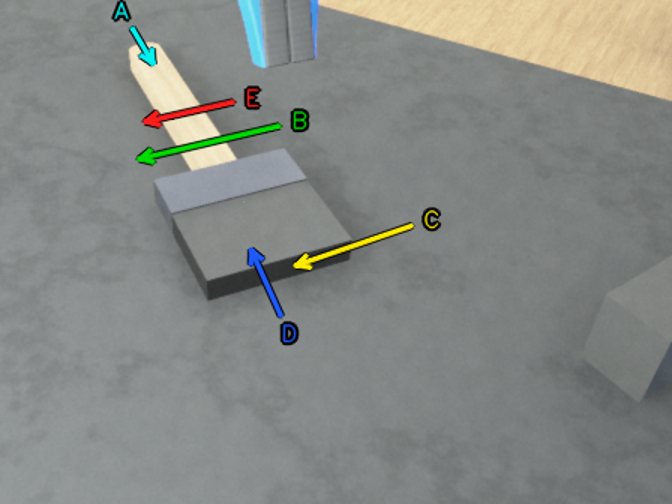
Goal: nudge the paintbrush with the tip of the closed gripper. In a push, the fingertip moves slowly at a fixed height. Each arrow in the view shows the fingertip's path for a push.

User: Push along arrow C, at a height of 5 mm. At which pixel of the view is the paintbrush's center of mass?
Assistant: [220, 175]

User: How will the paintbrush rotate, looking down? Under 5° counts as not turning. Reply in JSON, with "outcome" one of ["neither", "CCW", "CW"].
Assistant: {"outcome": "CW"}
